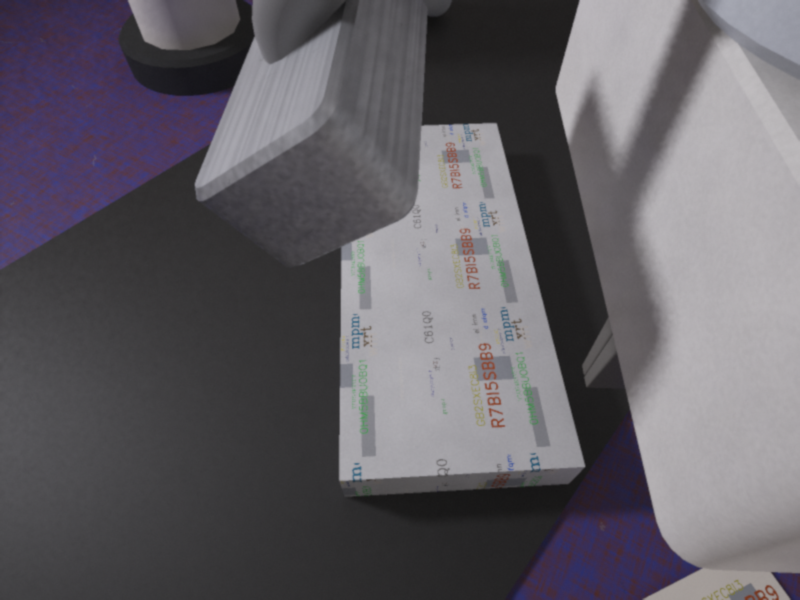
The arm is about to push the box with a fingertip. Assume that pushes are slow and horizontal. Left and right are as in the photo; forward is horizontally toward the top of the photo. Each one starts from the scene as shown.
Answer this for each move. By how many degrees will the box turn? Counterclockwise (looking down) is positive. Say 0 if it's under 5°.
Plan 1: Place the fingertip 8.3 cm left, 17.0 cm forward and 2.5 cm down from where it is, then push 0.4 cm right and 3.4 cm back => 0
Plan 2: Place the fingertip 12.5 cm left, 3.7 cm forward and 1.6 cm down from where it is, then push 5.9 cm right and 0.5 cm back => 21
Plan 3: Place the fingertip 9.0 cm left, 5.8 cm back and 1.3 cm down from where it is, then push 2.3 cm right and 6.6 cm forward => 0
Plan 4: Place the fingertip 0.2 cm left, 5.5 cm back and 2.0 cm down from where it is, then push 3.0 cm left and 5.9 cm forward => 0
